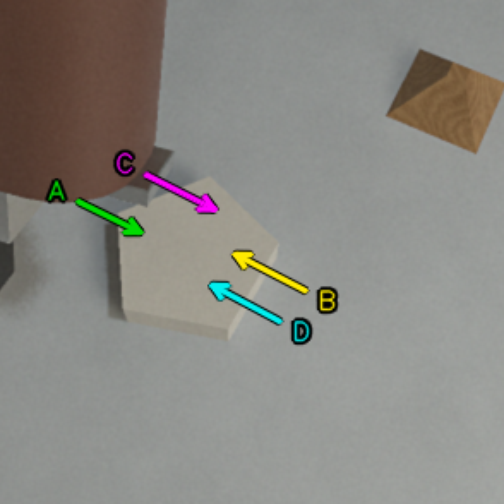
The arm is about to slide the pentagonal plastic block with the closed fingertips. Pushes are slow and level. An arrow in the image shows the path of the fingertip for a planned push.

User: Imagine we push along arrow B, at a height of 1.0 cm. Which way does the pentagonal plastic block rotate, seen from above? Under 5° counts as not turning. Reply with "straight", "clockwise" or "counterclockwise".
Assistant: counterclockwise
